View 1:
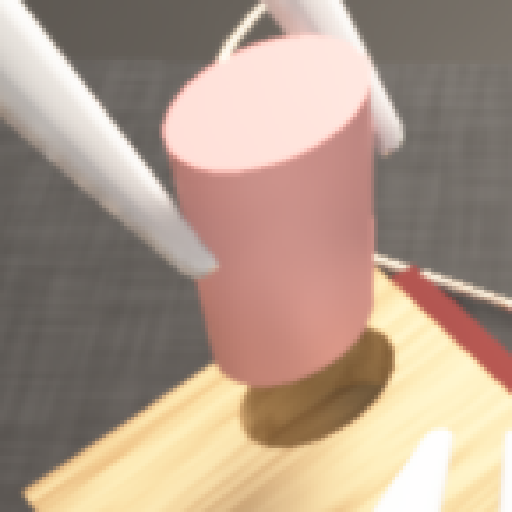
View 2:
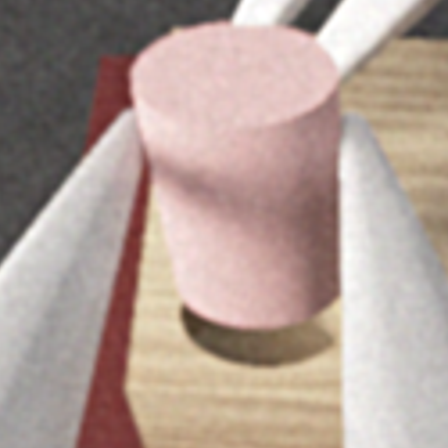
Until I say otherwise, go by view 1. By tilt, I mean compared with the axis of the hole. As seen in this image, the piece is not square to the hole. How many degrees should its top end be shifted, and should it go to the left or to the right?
5 degrees, to the left

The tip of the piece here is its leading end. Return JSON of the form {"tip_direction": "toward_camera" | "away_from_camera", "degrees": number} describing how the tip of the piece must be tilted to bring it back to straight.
{"tip_direction": "toward_camera", "degrees": 5}
